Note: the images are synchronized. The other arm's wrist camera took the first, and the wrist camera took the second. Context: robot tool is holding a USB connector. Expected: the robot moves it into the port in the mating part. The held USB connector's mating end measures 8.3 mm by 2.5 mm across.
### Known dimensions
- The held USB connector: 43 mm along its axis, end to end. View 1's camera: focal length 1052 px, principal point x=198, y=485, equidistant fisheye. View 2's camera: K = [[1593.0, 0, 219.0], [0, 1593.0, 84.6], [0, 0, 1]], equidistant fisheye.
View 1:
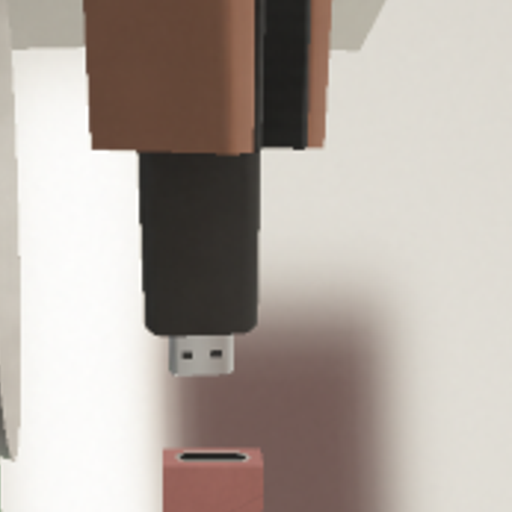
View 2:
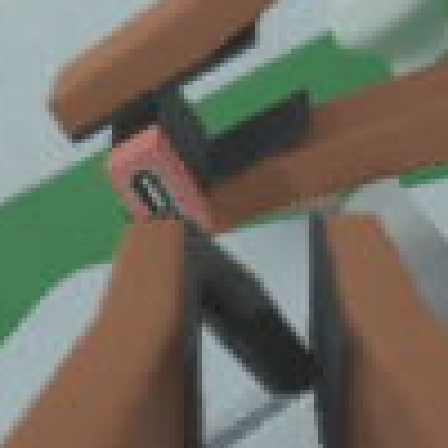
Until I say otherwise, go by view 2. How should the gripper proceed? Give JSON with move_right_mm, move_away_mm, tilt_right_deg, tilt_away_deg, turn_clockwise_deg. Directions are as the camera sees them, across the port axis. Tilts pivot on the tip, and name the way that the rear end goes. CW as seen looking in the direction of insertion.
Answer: {"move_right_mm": -1.4, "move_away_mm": -1.0, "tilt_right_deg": -15, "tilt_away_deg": 9, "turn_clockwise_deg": 2}
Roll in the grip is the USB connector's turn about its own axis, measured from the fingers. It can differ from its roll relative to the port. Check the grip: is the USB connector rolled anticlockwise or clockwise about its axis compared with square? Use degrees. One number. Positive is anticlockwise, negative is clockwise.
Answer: 32
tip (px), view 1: x=201, y=371
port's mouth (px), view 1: x=212, y=457
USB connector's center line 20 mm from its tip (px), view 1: x=199, y=231
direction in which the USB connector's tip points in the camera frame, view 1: [0.01, 0.78, 0.62]
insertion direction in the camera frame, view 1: [-0.01, 0.93, 0.36]
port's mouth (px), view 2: x=157, y=201
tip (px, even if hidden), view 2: x=166, y=245
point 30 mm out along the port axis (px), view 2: x=150, y=299
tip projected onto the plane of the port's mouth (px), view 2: x=168, y=209
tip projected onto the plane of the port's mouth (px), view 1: x=200, y=458
